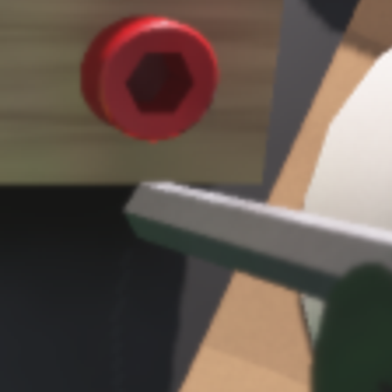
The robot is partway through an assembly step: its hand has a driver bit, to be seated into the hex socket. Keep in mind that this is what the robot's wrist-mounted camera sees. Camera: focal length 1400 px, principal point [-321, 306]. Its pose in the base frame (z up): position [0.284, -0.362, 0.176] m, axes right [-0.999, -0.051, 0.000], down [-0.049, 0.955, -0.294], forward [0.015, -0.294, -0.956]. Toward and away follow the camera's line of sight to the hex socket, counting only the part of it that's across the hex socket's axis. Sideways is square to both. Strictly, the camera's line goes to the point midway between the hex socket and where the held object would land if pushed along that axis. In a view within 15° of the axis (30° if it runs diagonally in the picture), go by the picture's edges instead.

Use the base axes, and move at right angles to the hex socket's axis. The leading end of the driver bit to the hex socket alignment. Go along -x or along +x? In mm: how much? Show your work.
Move toward the bottom of the picture ≈ -10.2 mm, along [0.43, 0.76, -0.49]
Move to the far side ≈ -4.7 mm, along [-0.90, 0.34, -0.26]
x: -10.2 × 0.43 + -4.7 × -0.9 = -0.2 mm
So: -x, 0.2 mm

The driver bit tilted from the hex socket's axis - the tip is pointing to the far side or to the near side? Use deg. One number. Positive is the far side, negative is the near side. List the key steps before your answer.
If it were straight, the driver bit would be seen about 22° from end-on
It's seen about 19° from end-on
Its back end leans 22 - 19 = 3° to the near side, so its tip points to the far side
So: 3

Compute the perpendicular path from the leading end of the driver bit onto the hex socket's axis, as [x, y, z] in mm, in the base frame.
[-0.1, -9.4, 6.3]

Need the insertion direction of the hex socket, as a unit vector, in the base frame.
[0.03, -0.56, -0.83]

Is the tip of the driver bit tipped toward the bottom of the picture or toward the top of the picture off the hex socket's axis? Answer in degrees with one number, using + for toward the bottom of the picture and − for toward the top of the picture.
7

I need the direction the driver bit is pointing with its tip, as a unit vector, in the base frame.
[0.02, -0.44, -0.90]

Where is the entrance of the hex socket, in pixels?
[160, 82]

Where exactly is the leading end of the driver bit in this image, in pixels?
[152, 210]

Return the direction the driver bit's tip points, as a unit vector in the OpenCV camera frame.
[0.00, -0.16, 0.99]

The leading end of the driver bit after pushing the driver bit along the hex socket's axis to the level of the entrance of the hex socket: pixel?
[141, 202]
